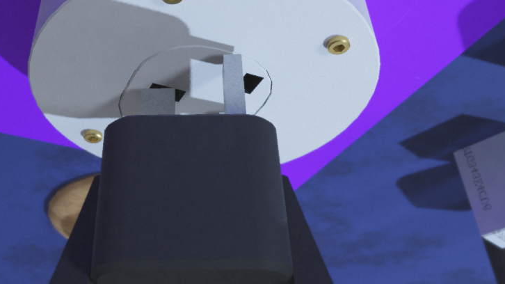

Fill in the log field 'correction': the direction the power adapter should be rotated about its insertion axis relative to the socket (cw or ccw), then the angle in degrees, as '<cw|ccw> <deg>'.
cw 24
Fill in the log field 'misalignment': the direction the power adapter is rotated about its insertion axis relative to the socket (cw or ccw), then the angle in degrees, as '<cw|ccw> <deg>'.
ccw 24
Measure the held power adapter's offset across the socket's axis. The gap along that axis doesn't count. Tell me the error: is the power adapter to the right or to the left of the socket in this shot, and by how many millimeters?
To the left, 1.0 millimeters
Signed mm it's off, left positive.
1.0 mm
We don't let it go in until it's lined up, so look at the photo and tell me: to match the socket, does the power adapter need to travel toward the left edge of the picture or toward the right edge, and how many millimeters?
Toward the right edge, 1.0 mm
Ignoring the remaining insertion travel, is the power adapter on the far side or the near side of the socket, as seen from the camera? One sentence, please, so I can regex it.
It is on the near side.
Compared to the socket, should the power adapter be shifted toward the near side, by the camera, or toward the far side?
Toward the far side, 5.2 mm.
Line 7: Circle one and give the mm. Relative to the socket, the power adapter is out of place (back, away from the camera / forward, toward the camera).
Forward, toward the camera, 5.2 mm
